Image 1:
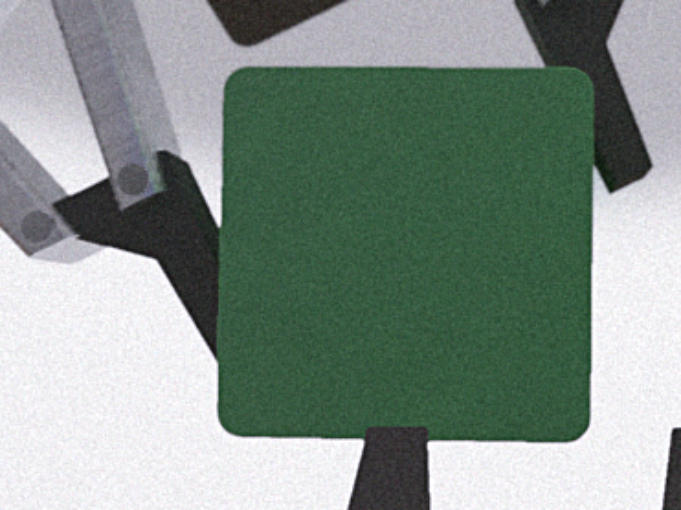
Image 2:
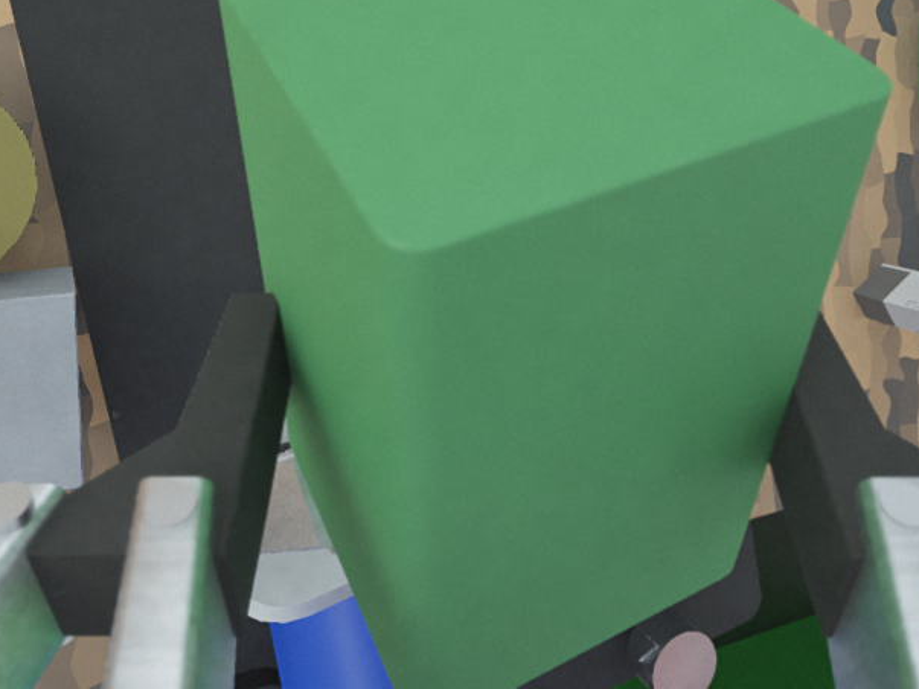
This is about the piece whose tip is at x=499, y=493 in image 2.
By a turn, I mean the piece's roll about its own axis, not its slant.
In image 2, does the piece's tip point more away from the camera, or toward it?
Away
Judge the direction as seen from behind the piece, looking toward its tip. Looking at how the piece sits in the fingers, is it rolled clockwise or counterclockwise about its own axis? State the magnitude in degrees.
Counterclockwise, 27 deg
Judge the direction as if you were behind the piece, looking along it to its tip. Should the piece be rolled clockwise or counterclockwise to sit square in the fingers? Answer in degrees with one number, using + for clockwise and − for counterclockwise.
27
